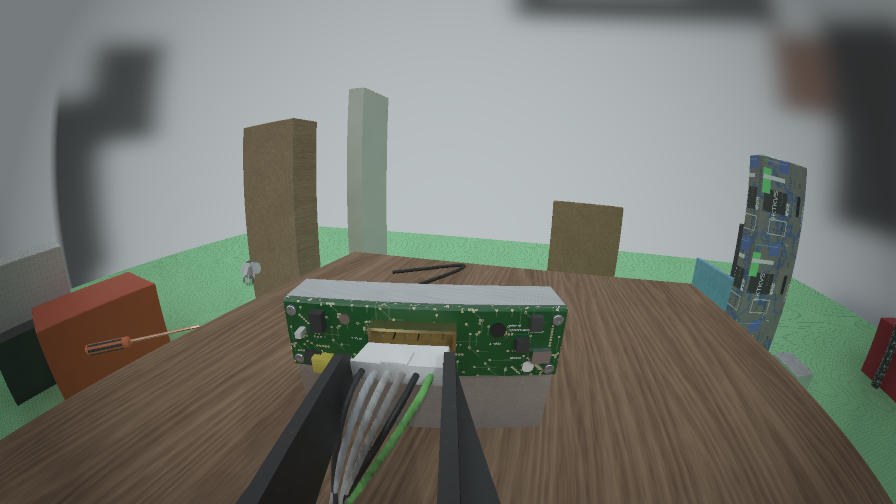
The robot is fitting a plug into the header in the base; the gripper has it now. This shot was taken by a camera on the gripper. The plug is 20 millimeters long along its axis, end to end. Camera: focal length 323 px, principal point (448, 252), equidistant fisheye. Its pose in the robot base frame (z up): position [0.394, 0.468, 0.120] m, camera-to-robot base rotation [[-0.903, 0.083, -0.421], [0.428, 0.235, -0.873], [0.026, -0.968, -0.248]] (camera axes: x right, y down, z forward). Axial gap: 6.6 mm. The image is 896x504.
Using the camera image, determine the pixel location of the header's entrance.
(411, 341)
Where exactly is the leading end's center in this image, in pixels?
(408, 352)
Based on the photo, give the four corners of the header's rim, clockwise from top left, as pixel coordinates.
(370, 330), (453, 334), (452, 350), (371, 346)
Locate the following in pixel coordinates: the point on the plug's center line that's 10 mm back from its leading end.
(401, 362)
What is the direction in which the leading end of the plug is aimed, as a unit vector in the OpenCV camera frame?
[0.17, -0.18, 0.97]
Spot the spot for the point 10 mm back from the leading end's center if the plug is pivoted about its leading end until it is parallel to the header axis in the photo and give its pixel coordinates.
(405, 364)
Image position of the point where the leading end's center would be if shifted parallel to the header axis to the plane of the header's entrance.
(409, 345)
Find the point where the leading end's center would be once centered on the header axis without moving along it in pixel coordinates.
(409, 348)
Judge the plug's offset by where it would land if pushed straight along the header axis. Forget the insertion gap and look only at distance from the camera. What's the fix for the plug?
Move it toward the camera.
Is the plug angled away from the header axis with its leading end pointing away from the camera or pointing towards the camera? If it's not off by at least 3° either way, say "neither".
neither
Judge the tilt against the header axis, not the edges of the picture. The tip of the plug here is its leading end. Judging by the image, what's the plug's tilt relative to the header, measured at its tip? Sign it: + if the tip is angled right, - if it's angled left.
10°
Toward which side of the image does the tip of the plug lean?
Right
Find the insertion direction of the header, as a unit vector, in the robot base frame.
[-0.43, -0.90, 0.00]
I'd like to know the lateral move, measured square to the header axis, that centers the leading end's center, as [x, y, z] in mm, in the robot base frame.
[-0.7, 0.4, 2.4]
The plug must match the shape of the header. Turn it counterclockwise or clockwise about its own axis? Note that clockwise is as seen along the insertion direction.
clockwise
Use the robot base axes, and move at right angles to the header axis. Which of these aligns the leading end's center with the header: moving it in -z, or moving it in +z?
+z
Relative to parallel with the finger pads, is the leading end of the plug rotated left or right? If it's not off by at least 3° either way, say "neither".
right
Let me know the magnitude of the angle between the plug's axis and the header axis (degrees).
10
